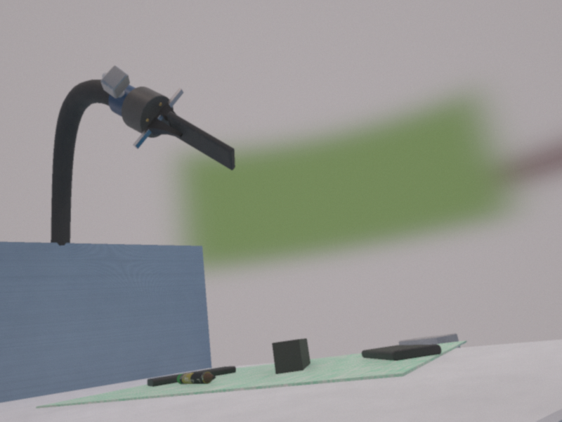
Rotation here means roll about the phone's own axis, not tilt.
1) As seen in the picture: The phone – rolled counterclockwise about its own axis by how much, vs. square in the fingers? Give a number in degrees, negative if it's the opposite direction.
-12
